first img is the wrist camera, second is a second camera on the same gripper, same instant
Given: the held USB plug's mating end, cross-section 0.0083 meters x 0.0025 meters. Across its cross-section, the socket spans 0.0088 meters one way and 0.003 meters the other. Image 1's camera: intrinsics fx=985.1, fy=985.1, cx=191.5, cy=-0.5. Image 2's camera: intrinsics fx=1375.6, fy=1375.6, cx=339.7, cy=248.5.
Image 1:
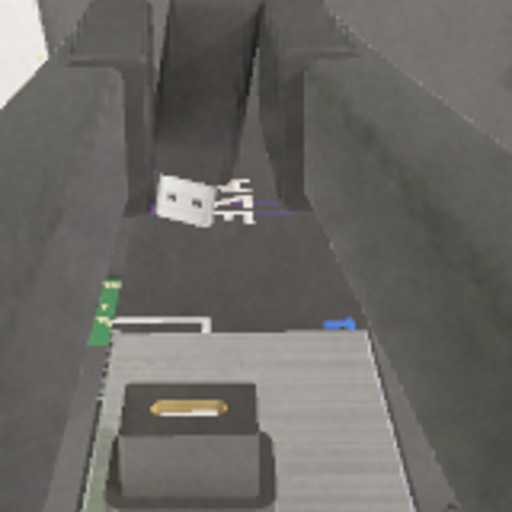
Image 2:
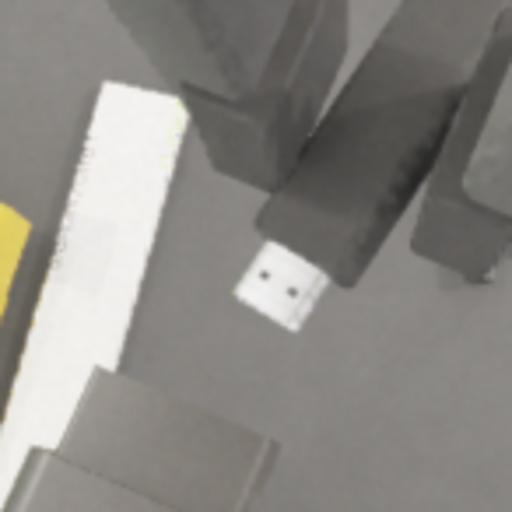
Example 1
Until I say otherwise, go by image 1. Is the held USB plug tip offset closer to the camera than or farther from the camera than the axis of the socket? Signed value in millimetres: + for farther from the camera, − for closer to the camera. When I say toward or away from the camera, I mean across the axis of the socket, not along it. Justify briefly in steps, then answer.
Image 1: tip at [183, 218], socket at [189, 407]
Image 2: tip at [264, 313], socket at [191, 405]
Let g be the gap along the axis, d the offset away from image 1's camera, and s the offset to the right in image 1
s ≈ 0.0 mm
In image 1 it looks 24.7 mm out along the axis: 0.82 g + 0.57 d = 24.7
In image 2 it looks 11.6 mm out along the axis: 1.0 g - 0.01 d = 11.6
Solving: g = 11.9 mm, d = 26.3 mm
Final answer: 26.3
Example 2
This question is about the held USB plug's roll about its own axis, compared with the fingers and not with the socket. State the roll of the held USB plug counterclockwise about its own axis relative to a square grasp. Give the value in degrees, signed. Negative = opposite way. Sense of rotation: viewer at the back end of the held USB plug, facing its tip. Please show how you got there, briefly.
Across its tip, its midline runs from [155, 211] to [211, 225]
Square in the fingers, that would run from [154, 215] to [211, 222]
So it's rolled about 16° clockwise
Final answer: -16
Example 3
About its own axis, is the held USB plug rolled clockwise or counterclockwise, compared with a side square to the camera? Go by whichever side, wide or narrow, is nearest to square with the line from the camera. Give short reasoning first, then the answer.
Across its tip, its midline runs from [155, 211] to [211, 225]
Square to the camera, that would run from [154, 214] to [211, 223]
So it's rolled about 11° clockwise
Final answer: clockwise
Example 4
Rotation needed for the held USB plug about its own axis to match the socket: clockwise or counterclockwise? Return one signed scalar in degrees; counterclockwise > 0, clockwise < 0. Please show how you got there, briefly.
Across its tip, its midline runs from [155, 211] to [211, 225]
Matched to the socket, that would run from [154, 214] to [211, 223]
So it's rolled about 13° clockwise
Final answer: 13
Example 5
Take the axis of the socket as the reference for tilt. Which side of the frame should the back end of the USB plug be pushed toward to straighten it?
Left
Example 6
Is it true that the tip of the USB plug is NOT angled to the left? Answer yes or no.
no
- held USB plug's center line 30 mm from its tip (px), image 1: [215, 13]
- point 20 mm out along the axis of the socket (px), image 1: [184, 251]
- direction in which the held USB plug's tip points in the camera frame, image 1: [-0.15, 0.97, 0.20]
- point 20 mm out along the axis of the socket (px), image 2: [285, 191]
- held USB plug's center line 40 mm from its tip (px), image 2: [467, 7]
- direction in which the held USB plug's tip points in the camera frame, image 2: [-0.55, 0.82, -0.15]
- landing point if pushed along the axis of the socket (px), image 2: [217, 419]
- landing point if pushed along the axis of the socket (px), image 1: [185, 295]
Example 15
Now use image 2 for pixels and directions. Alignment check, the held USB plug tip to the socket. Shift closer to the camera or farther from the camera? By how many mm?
closer, 26.0 mm
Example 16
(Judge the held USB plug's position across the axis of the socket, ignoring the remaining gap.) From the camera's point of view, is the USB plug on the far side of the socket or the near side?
The far side
